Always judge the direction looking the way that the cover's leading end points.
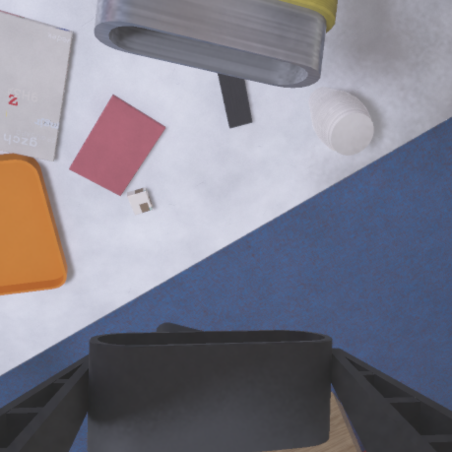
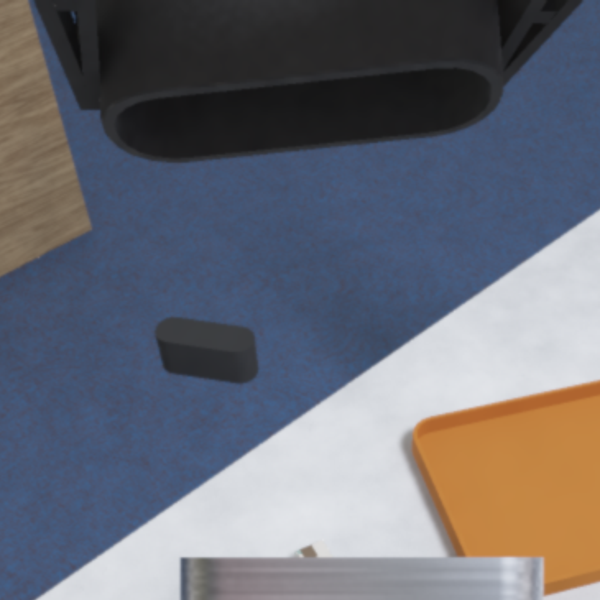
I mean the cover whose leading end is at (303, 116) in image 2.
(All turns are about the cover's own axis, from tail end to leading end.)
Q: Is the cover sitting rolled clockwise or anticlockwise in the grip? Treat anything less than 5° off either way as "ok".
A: Clockwise
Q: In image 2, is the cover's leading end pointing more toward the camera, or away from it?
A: Toward
